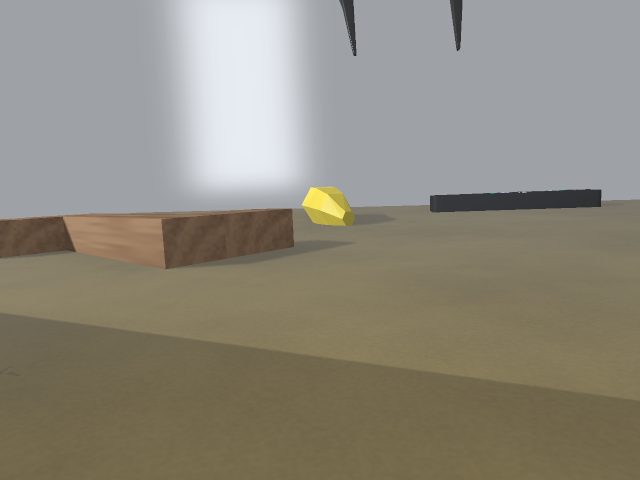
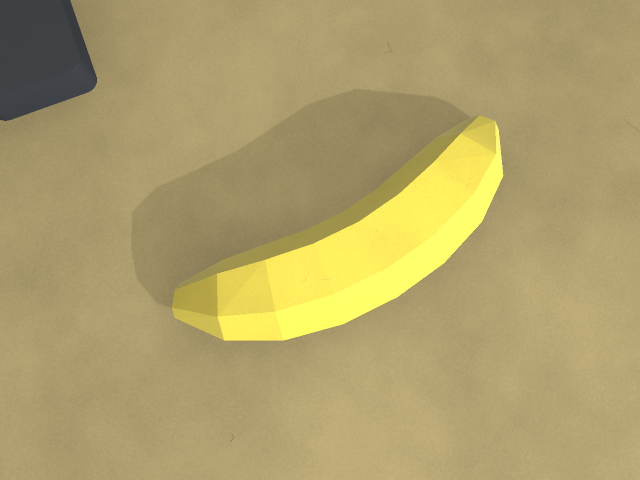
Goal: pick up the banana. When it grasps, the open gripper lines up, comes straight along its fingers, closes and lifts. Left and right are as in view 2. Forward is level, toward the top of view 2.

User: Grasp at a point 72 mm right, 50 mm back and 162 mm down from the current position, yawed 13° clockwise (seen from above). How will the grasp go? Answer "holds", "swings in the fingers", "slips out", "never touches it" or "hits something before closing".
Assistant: holds
